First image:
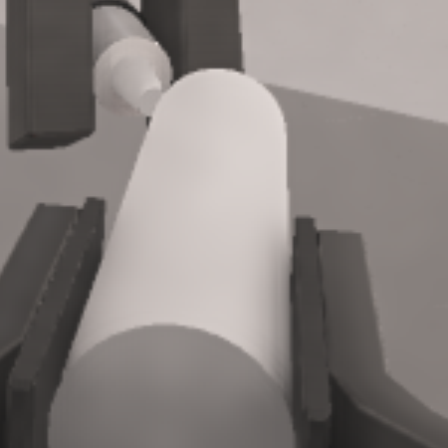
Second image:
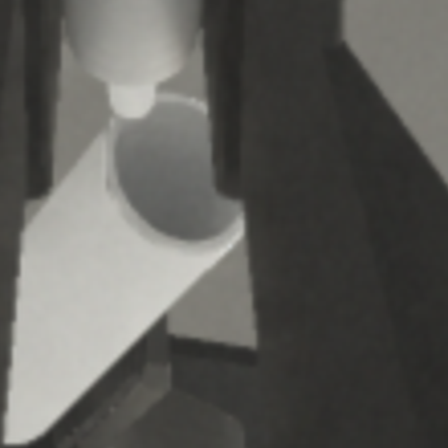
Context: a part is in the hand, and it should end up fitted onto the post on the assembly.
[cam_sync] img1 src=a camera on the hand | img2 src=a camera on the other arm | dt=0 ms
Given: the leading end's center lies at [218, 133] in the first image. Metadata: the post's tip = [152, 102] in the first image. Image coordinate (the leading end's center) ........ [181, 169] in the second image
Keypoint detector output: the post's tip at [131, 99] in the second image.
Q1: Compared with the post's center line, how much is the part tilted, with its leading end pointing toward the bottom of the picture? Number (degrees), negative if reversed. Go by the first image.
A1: -1
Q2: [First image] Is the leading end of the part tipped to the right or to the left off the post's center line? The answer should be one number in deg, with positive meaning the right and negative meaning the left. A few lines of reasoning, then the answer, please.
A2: Leading end at [218, 133]
30 mm back along its center line: [193, 290]
If it were straight, that would be at [347, 275]
The difference has a component of 145.5 px to the left
At about 13.32 px/mm, that's 145.5 / 13.32 = 10.9 mm
Its rear end leans asin(10.9 / 30) = 21° that way, so its leading end points to the right
Answer: +21
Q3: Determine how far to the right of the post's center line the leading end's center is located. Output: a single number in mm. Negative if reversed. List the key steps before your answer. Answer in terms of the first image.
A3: Leading end at [218, 133], post at [152, 102]
Gap along the axis ≈ 10.5 mm
Pushed straight on, it lands at [188, 101]
Its miss has a component of 35.7 px to the right
Scale that way ≈ 8.87 px/mm
Offset = 35.7 / 8.87 = 4.0 mm
Answer: +4.0
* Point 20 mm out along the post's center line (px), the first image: [208, 171]
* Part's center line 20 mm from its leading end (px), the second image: [94, 267]
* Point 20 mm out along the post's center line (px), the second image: [130, 226]
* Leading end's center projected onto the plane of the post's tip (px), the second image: [184, 99]
